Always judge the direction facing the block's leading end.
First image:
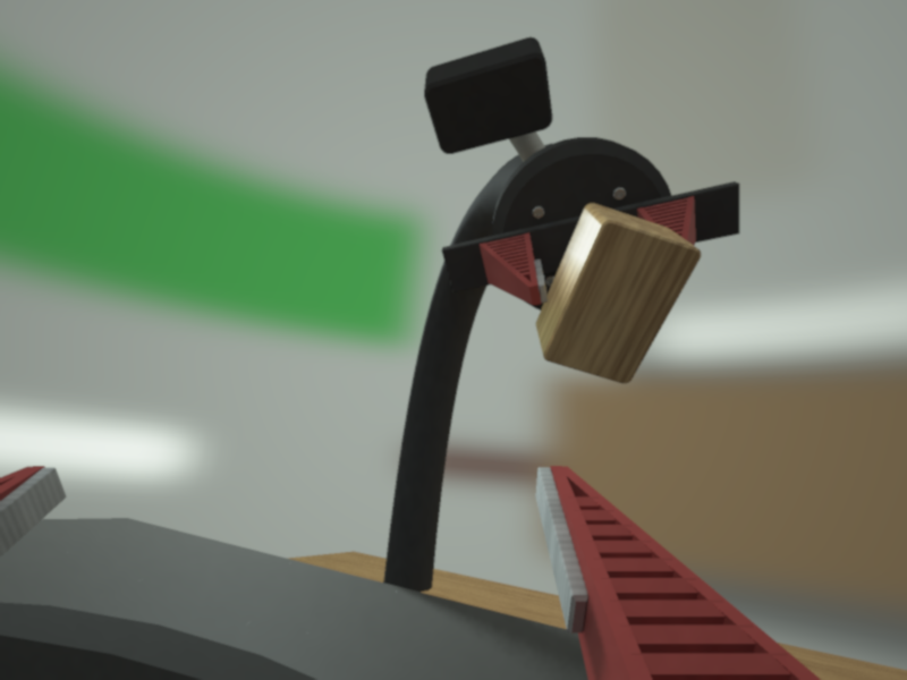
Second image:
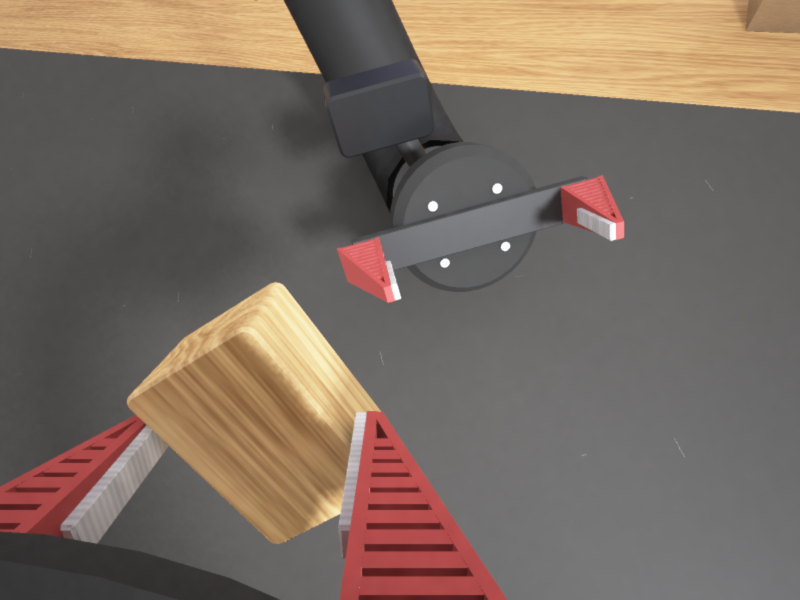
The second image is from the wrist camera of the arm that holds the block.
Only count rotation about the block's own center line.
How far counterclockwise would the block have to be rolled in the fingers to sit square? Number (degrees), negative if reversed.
31.5
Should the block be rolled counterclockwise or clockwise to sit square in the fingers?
counterclockwise
